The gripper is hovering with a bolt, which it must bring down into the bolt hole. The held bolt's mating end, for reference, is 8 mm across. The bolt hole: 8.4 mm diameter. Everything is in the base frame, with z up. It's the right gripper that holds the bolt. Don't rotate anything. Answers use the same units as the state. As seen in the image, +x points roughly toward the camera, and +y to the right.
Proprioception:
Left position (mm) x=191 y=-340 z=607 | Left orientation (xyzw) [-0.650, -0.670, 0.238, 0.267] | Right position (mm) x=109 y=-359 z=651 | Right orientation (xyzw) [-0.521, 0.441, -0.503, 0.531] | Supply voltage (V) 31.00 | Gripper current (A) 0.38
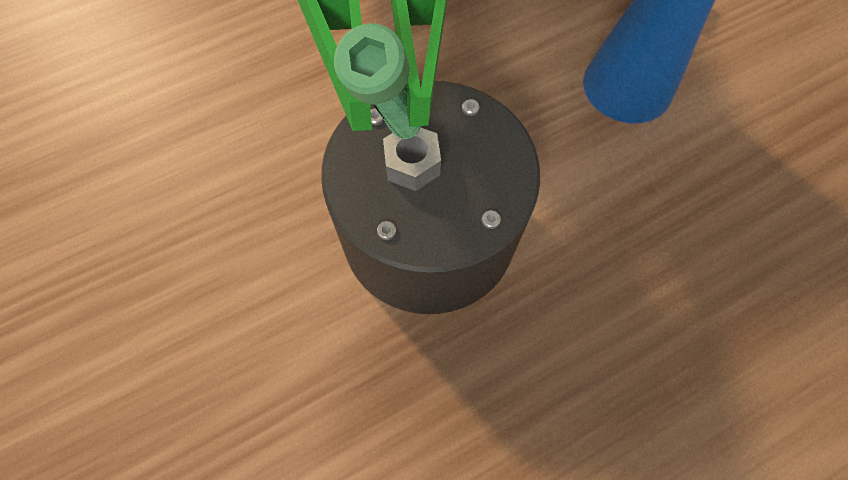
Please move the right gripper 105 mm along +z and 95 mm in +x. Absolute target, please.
x=204 y=-359 z=756
